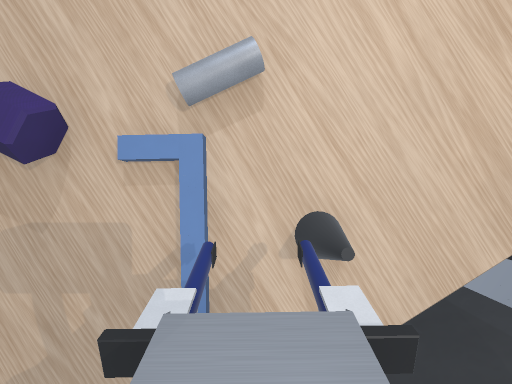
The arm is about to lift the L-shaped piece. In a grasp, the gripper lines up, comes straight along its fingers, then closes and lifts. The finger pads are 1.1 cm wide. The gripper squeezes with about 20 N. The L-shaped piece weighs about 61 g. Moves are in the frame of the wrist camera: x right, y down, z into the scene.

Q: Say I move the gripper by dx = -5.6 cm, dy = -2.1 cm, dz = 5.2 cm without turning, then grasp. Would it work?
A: Yes.

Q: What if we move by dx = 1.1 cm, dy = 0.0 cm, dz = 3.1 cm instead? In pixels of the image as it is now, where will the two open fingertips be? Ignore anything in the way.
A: (236, 240) and (305, 239)

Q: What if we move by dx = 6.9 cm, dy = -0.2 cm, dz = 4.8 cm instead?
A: (306, 234) and (370, 233)
